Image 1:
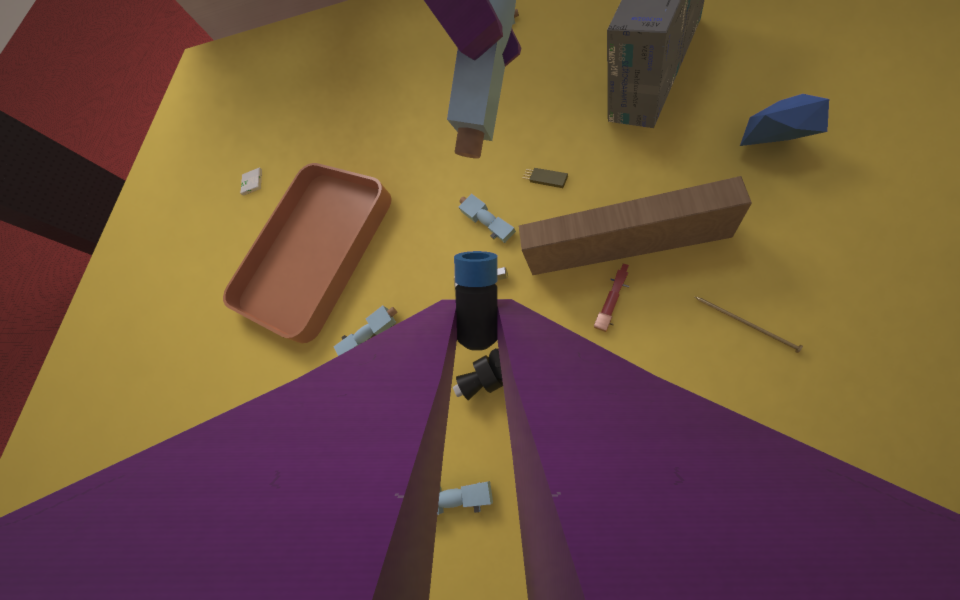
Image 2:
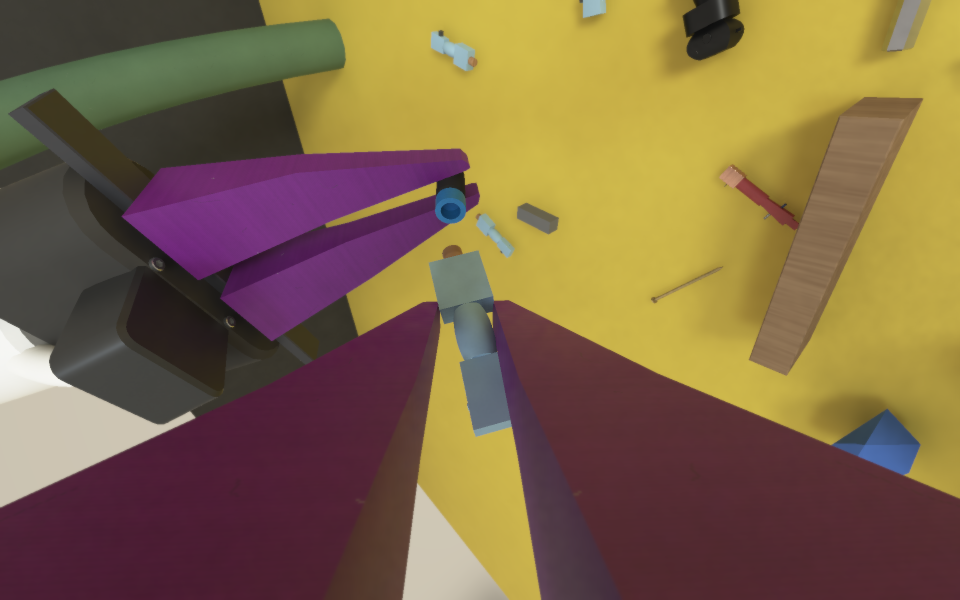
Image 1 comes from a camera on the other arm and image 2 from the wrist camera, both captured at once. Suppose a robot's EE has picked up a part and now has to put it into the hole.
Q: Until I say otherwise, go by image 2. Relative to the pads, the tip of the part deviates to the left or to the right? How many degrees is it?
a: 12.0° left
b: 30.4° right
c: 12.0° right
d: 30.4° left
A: a
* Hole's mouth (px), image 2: (450, 211)
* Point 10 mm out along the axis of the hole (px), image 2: (450, 229)
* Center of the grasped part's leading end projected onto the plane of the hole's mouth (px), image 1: (469, 255)
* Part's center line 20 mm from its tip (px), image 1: (482, 60)
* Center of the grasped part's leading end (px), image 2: (451, 251)
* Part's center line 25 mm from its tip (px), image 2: (470, 320)
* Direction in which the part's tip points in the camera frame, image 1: [-0.17, 0.97, 0.19]
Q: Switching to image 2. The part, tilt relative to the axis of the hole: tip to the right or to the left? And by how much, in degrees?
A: Left, 11.8°
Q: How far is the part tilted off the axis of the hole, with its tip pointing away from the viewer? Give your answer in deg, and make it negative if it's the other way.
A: -7.5
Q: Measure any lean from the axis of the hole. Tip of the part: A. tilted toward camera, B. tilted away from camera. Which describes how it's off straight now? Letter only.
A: A
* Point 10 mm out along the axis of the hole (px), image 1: (475, 214)
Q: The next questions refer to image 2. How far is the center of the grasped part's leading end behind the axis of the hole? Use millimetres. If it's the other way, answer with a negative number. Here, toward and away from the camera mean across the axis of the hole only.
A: -2
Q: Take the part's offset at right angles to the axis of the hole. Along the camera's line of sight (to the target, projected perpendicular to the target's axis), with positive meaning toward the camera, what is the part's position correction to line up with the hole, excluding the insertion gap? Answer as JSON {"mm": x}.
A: {"mm": -2}
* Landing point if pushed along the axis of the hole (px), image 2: (451, 207)
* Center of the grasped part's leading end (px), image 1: (467, 155)
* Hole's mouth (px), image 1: (475, 256)
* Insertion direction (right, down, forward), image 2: [-0.05, -0.74, 0.67]
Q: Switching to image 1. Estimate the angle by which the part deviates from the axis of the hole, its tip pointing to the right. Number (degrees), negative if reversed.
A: -11.1
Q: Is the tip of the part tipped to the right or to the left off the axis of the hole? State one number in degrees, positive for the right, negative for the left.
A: -11.1
